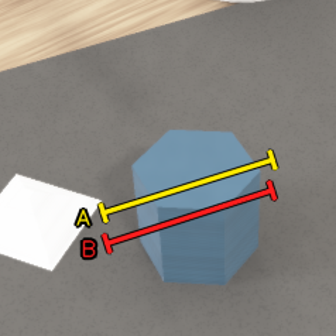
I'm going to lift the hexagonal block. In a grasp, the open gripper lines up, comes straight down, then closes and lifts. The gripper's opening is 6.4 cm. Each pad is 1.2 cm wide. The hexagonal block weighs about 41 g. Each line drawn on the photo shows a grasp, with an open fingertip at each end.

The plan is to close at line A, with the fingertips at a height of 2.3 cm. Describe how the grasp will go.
It's held firmly, and lifts cleanly.
